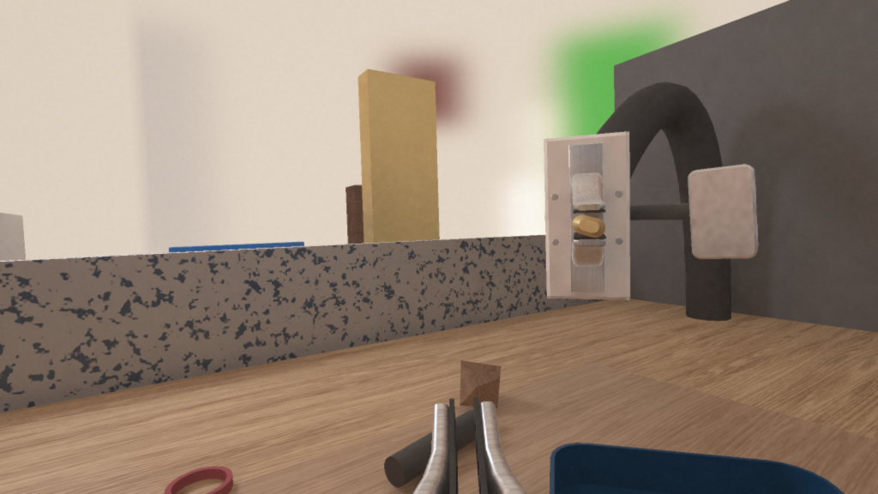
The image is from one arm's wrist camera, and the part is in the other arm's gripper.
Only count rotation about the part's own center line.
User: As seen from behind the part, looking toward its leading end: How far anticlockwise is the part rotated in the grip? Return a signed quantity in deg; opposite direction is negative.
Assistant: 17
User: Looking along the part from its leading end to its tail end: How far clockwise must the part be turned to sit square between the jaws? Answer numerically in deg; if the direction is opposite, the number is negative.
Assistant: -17
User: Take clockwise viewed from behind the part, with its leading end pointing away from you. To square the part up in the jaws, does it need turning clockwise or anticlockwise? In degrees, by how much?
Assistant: 17 deg clockwise
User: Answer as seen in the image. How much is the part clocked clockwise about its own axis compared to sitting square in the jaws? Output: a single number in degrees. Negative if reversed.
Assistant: 17
